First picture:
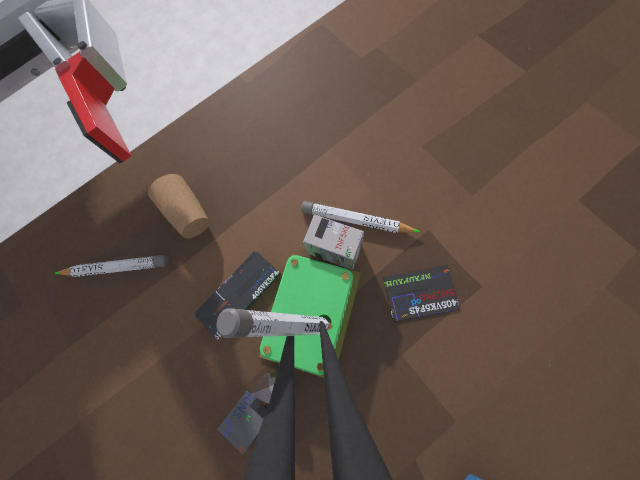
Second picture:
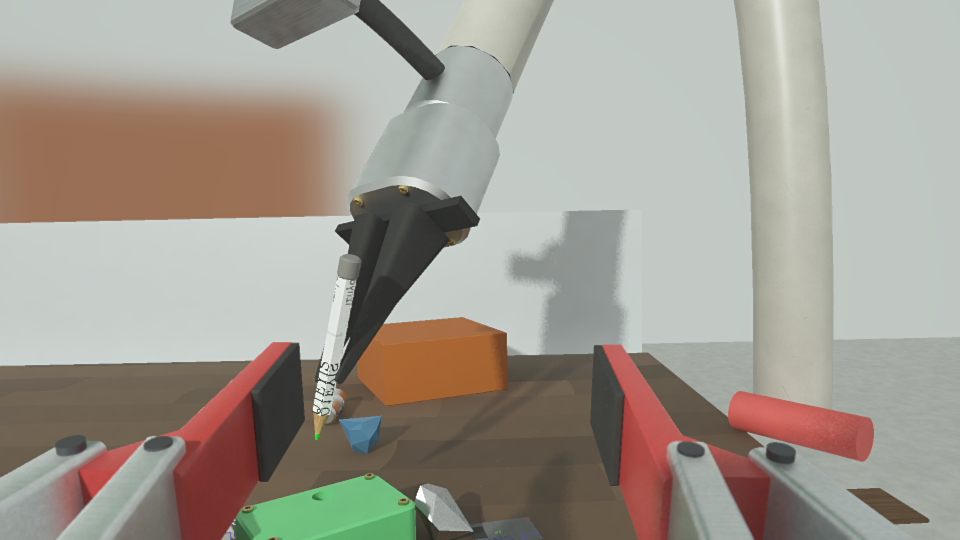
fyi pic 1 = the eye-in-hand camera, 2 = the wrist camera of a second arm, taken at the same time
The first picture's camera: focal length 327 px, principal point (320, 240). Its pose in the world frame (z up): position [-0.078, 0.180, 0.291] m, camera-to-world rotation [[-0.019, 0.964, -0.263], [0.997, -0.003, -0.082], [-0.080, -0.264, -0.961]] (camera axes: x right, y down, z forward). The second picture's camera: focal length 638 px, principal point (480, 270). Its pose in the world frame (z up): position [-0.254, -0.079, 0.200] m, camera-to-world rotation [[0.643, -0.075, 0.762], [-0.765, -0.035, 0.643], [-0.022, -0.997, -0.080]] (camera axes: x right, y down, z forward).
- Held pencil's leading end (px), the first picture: (332, 326)
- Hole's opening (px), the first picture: (323, 322)
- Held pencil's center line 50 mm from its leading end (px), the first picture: (290, 325)
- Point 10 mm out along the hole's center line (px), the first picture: (322, 322)
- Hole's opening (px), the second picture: (322, 495)
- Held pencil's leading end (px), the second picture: (316, 439)
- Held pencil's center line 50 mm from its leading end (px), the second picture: (334, 345)
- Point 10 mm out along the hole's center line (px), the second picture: (321, 475)
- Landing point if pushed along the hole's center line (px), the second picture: (318, 490)
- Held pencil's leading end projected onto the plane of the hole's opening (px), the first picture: (334, 326)

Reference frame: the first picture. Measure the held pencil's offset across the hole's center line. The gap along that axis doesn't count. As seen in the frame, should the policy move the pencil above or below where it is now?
Above

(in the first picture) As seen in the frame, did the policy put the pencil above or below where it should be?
Below

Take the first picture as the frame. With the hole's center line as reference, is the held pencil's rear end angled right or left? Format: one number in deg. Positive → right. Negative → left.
-19

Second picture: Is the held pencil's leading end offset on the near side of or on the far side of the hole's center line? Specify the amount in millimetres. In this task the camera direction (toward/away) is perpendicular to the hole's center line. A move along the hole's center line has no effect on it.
Far side, 7.0 mm

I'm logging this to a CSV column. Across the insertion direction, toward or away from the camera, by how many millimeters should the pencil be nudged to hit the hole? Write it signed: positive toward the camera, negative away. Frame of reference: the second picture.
7.0
